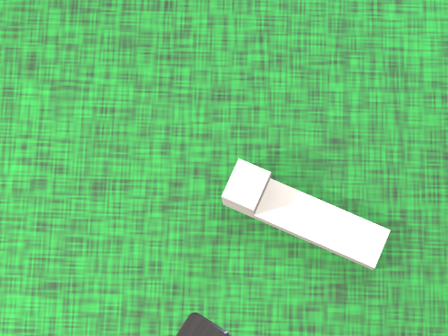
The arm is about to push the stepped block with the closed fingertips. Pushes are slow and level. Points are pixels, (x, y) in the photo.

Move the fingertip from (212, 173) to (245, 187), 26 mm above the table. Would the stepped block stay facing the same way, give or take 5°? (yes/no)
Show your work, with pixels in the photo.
In the photo, it goes mostly right.
The center of mass is at (290, 209).
The push's line passes through the center of mass.
Pushing right, through the center of mass, slides it with almost no turn.
Answer: yes
